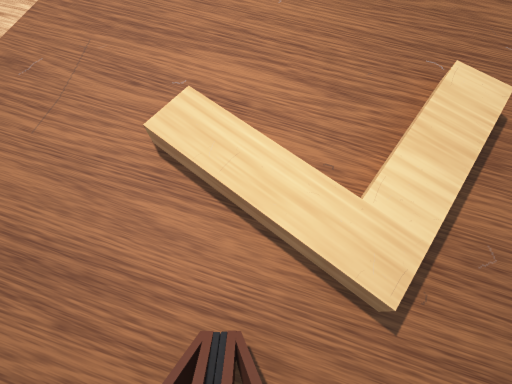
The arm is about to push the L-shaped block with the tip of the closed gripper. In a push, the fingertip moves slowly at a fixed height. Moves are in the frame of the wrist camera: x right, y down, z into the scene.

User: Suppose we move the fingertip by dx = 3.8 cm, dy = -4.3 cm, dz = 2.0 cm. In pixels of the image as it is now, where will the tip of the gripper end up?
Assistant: (320, 208)

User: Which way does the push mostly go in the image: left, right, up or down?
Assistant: up

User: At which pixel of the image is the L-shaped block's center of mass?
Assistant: (348, 168)

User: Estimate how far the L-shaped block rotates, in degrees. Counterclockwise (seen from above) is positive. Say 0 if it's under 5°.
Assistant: 0

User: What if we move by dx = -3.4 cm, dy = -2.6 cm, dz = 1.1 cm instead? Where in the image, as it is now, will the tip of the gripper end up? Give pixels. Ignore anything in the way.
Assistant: (133, 255)

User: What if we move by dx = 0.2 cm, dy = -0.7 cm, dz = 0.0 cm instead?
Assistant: (225, 317)
